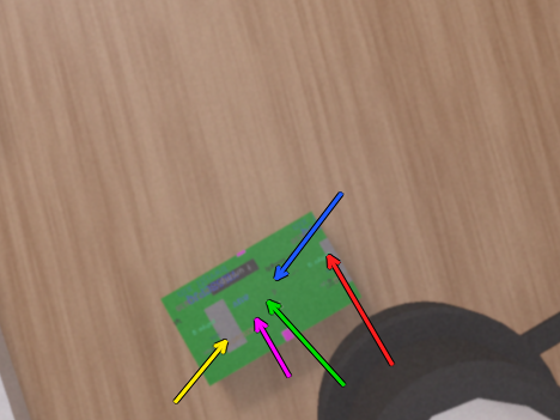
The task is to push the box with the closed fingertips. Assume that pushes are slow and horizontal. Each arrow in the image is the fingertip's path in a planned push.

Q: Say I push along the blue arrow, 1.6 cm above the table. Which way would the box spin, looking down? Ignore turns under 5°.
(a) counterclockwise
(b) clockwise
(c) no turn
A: c
